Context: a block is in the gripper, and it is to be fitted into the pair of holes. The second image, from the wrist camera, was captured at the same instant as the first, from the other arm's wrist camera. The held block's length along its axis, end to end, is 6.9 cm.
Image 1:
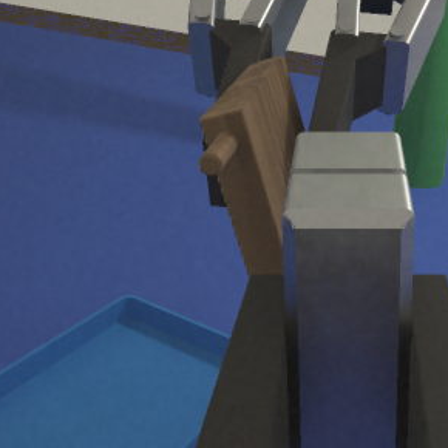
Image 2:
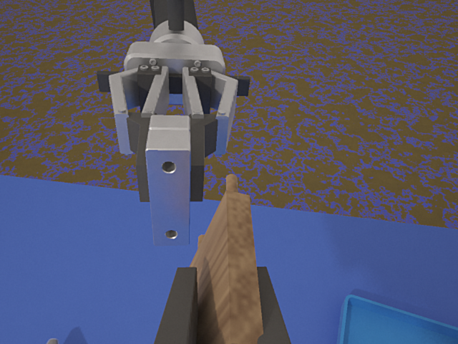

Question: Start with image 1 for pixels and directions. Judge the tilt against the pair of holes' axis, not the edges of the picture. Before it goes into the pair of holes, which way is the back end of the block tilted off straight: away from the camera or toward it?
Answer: The back end is tilted 3° away from the camera.
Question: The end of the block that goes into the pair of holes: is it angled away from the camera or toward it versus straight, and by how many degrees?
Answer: Toward the camera, 3°
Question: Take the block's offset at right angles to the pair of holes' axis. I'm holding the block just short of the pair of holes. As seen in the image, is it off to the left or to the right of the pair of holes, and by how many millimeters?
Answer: To the left, 21.0 mm
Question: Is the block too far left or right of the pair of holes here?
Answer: left
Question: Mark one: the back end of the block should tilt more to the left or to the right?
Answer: left
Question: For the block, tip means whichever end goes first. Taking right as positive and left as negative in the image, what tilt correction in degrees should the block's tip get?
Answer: 5°
